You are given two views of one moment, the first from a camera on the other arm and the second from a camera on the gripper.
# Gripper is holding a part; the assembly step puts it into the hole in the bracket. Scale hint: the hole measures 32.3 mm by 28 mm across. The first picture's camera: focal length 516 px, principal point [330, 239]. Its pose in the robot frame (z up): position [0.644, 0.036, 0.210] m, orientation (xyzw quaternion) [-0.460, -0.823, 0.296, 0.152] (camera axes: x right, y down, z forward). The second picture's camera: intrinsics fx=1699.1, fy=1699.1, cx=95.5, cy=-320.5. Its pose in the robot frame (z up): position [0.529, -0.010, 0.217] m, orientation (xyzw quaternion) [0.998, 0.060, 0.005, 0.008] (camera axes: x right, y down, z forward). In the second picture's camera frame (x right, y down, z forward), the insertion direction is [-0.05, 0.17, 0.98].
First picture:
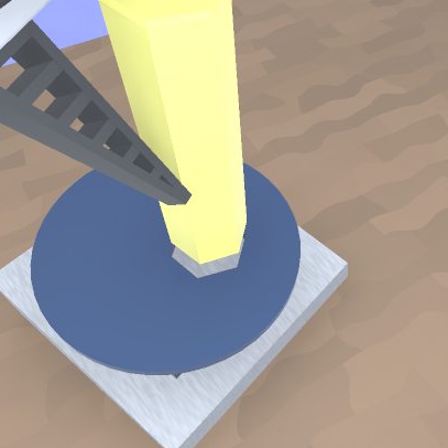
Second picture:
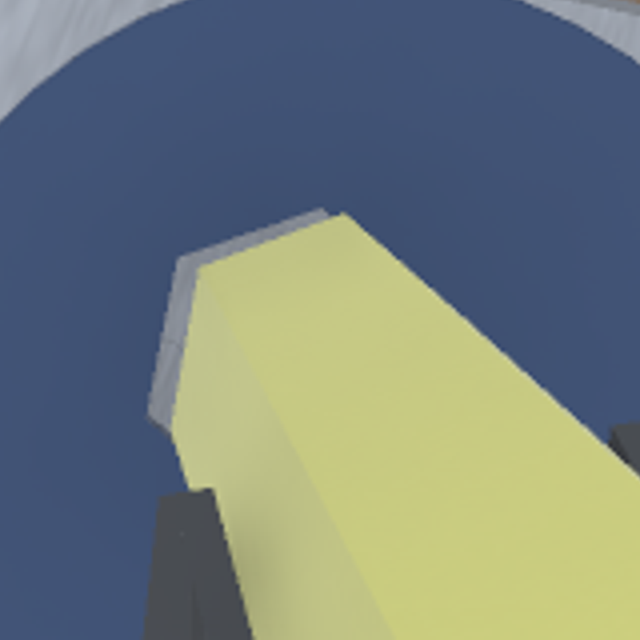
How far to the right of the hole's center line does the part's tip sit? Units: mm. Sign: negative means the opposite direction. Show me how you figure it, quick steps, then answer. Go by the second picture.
Leading end at [316, 369], hole at [293, 366]
Gap along the axis ≈ 11.0 mm
Pushed straight in, it lands at [297, 345]
Its miss has a component of 4.4 px to the right
Scale that way ≈ 9.54 px/mm
Offset = 4.4 / 9.54 = 0.5 mm
Final answer: 0.5
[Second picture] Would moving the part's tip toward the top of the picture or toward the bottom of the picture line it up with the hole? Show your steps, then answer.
Leading end at [316, 369], hole at [293, 366]
Gap along the axis ≈ 11.0 mm
Pushed straight in, it lands at [297, 345]
Its miss has a component of 20.2 px toward the top of the picture
Scale that way ≈ 10.12 px/mm
Offset = 20.2 / 10.12 = 2.0 mm
Final answer: Down
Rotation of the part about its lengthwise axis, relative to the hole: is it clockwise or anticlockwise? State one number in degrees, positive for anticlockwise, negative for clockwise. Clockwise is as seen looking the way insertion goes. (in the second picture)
1
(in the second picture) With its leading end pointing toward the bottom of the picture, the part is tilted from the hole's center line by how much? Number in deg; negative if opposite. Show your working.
Leading end at [316, 369]
50 mm back along its center line: [445, 564]
If it were straight, that would be at [445, 533]
The difference has a component of 31.6 px toward the bottom of the picture
At about 15.61 px/mm, that's 31.6 / 15.61 = 2.0 mm
Its back end leans asin(2.0 / 50) = 2° that way, so its leading end points toward the top of the picture
Final answer: -2
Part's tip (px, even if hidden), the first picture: [210, 233]
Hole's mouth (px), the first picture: [208, 244]
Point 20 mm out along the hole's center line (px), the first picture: [204, 217]
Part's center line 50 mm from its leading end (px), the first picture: [194, 146]
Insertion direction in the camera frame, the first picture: [-0.13, 0.52, 0.84]
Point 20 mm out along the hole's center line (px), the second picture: [329, 414]
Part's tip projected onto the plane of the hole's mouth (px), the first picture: [211, 247]
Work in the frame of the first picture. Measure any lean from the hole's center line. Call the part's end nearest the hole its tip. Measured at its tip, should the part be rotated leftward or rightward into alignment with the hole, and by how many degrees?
Leftward, 2°
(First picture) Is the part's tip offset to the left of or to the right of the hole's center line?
Right
